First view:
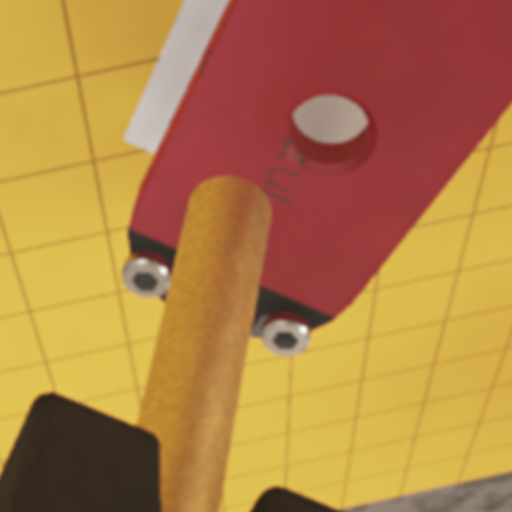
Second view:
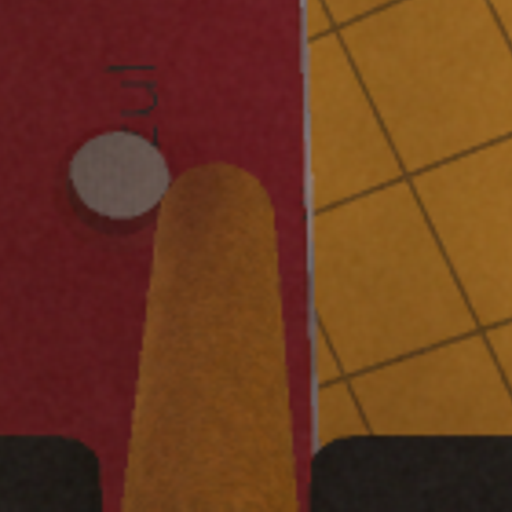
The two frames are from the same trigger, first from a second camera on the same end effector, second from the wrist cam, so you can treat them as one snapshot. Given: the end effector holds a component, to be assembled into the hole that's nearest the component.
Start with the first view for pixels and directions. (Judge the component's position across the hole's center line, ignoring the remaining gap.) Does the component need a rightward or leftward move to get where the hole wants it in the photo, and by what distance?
Rightward, 9.3 mm

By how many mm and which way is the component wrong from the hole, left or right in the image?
9.3 mm left

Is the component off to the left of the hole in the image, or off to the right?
It's off to the left.
